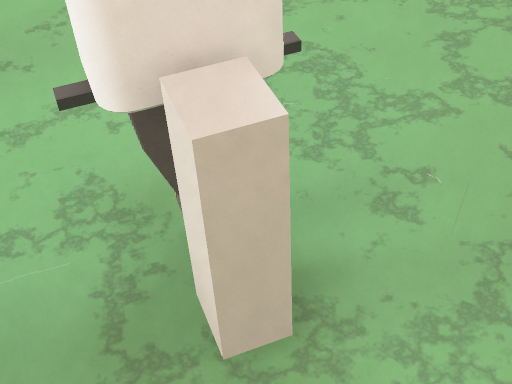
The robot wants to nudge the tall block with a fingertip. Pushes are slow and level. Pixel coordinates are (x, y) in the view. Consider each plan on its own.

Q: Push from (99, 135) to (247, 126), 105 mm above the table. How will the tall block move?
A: It starts to tip over.

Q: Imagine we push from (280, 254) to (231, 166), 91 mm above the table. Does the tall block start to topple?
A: Yes
